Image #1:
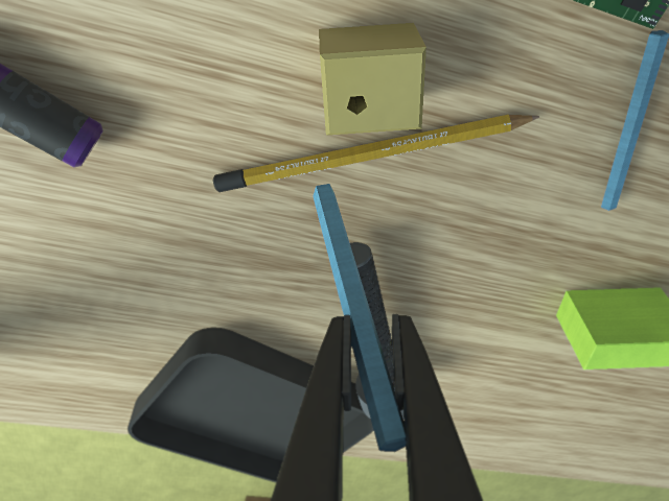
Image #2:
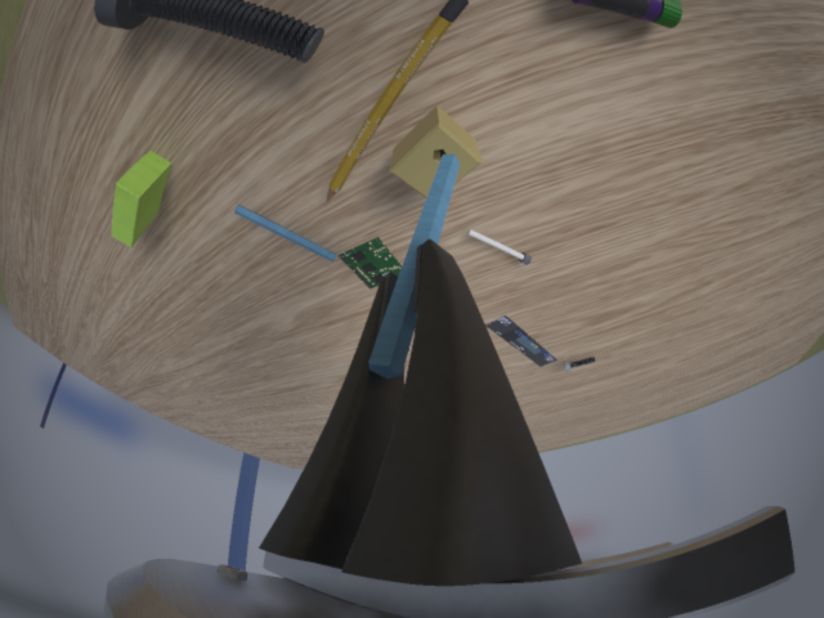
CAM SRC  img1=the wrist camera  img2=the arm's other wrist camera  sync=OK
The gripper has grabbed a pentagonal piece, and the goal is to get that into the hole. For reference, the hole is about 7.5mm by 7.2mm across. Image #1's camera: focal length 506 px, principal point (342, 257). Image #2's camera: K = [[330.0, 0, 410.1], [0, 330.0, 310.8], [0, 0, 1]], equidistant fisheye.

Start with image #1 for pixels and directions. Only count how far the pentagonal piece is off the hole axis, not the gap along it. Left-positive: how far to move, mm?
-14.5 mm
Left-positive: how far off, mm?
14.5 mm
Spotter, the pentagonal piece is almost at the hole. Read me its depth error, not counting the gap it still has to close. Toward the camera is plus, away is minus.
-10.1 mm
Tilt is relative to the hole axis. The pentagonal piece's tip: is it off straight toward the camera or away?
Toward, by 8°.
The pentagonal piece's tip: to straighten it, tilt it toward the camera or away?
Away, by 8°.
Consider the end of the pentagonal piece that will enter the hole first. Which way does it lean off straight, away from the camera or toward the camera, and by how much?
Toward the camera, 8°
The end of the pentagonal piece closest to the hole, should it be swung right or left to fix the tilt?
It should be swung right.
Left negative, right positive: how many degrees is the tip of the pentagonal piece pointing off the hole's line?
-9°
